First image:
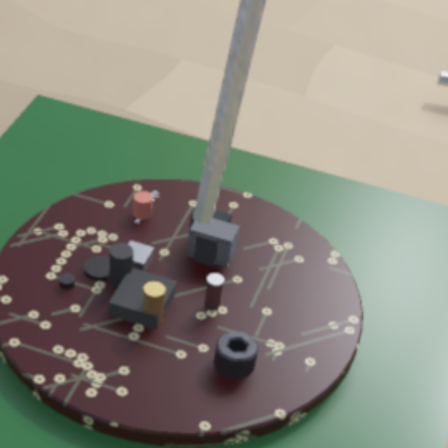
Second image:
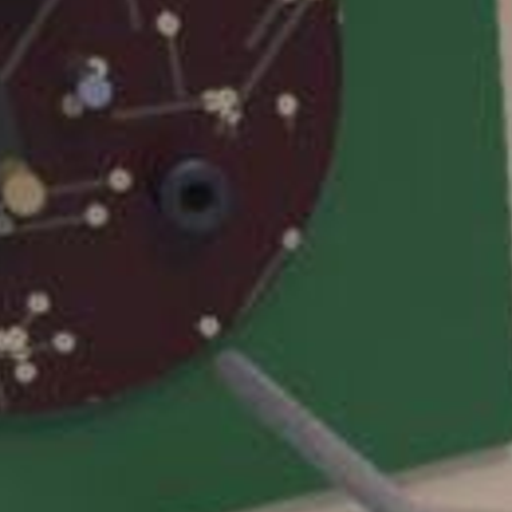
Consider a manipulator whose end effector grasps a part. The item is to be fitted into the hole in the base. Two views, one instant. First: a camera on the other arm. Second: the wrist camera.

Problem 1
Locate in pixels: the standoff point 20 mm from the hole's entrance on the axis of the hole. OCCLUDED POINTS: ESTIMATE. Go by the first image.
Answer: (252, 258)
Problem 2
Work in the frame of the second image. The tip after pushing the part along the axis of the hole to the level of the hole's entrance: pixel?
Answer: (134, 256)
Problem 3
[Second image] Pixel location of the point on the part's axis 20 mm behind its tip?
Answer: (319, 445)
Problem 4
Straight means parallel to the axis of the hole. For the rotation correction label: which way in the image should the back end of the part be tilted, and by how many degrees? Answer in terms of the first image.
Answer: Left, 5°
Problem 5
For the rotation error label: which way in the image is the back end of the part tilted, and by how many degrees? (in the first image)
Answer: Right, 5°
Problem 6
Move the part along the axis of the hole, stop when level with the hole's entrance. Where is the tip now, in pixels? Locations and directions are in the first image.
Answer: (187, 349)
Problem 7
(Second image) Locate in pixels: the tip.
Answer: (227, 365)
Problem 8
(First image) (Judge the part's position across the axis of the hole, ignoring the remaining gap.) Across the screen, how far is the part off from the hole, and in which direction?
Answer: 8.7 mm to the left
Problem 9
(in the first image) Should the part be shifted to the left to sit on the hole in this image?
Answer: No
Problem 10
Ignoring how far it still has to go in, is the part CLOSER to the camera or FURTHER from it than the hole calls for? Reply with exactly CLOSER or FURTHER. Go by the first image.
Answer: CLOSER
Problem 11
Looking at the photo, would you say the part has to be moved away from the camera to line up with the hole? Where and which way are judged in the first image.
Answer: Yes
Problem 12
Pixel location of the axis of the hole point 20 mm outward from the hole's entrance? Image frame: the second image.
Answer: (265, 269)
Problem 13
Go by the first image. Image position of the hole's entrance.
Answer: (237, 344)
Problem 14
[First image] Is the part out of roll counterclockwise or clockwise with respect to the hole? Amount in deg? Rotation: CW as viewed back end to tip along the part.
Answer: Unclear from this view: somewhere between 9° clockwise and 21° counterclockwise. I'd look again from closer, or from another side.
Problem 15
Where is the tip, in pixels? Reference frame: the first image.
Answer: (202, 218)
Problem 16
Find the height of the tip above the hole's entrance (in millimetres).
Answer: 28.7
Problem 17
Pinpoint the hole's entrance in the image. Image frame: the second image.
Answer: (198, 199)
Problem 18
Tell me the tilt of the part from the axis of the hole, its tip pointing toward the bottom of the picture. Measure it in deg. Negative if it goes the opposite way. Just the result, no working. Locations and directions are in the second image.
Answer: 1
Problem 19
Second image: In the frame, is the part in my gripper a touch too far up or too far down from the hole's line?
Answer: down
